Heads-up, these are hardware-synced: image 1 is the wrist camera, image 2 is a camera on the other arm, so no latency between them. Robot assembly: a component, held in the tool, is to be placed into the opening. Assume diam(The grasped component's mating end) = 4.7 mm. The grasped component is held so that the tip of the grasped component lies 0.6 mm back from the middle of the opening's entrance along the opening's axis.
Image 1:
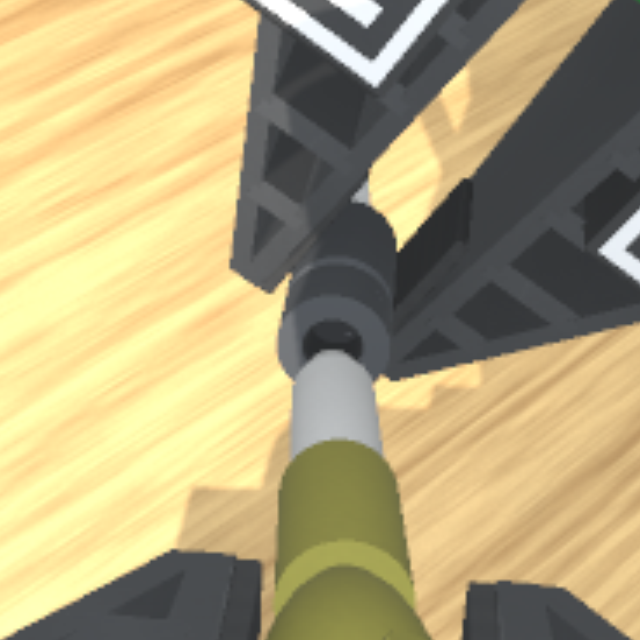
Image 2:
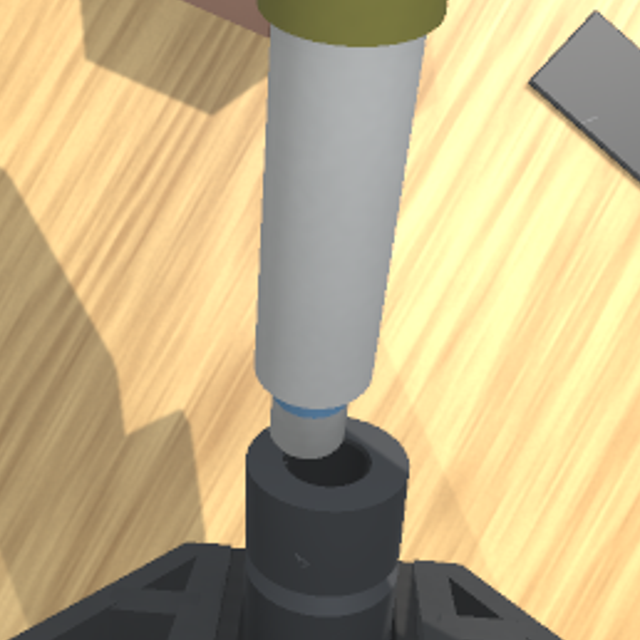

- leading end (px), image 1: (332, 374)
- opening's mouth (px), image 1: (332, 347)
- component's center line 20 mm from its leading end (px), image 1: (336, 455)
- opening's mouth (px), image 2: (327, 459)
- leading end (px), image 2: (306, 432)
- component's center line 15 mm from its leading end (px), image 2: (326, 239)
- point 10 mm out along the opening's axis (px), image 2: (336, 318)
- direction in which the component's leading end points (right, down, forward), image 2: [-0.01, 0.72, 0.69]
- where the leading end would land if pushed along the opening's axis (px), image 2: (306, 440)
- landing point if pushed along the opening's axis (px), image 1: (332, 371)
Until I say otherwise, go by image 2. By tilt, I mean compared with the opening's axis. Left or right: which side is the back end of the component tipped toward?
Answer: Right
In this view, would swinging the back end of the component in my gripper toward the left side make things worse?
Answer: No
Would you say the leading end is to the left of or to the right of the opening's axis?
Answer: left
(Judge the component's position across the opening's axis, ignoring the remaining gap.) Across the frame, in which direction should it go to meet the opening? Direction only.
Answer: right
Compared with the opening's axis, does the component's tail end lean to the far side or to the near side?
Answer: near side
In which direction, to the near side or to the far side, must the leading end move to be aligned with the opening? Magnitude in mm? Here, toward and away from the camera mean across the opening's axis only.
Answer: 1.9 mm to the near side
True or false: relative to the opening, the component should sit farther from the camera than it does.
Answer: False
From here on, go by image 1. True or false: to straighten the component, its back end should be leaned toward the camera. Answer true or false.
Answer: false
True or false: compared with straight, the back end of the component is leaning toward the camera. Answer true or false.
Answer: true
